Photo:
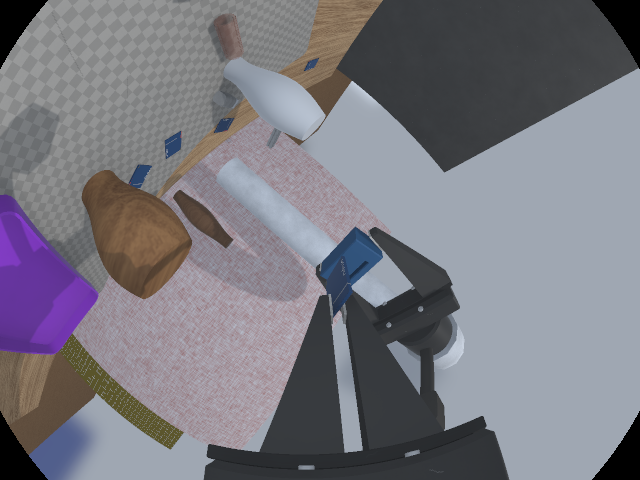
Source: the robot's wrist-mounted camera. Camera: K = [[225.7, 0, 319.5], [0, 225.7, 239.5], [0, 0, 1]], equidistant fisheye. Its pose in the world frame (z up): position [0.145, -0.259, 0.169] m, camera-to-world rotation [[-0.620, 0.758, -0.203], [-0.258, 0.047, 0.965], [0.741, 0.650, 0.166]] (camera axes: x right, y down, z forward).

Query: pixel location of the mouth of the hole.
(355, 272)

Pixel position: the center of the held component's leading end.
(334, 269)

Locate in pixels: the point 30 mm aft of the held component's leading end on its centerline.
(339, 303)

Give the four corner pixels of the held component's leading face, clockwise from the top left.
(341, 255), (344, 256), (328, 282), (325, 282)

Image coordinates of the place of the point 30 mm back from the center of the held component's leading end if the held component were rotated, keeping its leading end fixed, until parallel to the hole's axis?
(332, 304)

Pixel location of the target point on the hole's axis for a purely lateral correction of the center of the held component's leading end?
(355, 282)

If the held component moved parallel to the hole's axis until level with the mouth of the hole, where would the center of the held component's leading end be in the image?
(335, 260)

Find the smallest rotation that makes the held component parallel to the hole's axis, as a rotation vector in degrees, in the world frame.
[4, 4, 6]

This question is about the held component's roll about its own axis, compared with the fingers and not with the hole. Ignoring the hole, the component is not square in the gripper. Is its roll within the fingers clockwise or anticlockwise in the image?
Clockwise

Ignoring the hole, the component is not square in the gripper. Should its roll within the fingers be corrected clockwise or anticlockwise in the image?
Anticlockwise

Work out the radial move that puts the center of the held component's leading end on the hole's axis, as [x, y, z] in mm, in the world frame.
[-2.7, 0.9, 17.6]

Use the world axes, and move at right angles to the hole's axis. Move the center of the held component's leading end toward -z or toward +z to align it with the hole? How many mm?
+z, 17.6 mm

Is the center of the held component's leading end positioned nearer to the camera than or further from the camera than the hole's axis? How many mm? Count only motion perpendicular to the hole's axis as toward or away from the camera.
Nearer, 11.1 mm

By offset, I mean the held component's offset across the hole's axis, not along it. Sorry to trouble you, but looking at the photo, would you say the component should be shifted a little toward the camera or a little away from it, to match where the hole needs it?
away

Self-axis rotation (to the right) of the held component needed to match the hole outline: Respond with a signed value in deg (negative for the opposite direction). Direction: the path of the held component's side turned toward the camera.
10.5

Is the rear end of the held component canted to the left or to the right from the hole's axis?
Right

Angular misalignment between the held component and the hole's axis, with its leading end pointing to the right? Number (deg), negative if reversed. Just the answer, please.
-8.1

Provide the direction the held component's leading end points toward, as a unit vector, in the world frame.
[-0.54, 0.81, -0.23]
